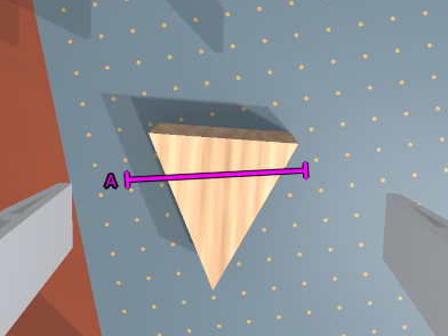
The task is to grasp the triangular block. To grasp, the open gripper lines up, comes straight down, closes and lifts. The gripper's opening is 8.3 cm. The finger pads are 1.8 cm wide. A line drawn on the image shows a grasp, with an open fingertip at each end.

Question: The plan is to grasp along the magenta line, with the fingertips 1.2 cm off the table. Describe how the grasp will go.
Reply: It's held firmly, and lifts cleanly.
